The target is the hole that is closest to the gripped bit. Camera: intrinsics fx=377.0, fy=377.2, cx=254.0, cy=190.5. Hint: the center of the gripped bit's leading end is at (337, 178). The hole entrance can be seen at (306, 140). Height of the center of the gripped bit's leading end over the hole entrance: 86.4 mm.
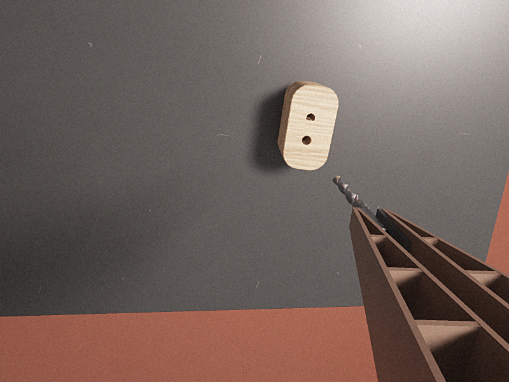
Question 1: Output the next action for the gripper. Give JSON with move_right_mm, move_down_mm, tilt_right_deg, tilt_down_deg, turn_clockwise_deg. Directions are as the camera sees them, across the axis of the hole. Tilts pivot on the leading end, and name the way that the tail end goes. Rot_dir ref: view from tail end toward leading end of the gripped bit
{"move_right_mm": -0.3, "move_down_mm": 0.0, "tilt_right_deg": 0, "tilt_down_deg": 0, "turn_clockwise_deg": 0}
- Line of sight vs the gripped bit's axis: 24°
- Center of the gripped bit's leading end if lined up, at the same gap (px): (336, 178)
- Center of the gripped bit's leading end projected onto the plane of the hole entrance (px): (306, 140)
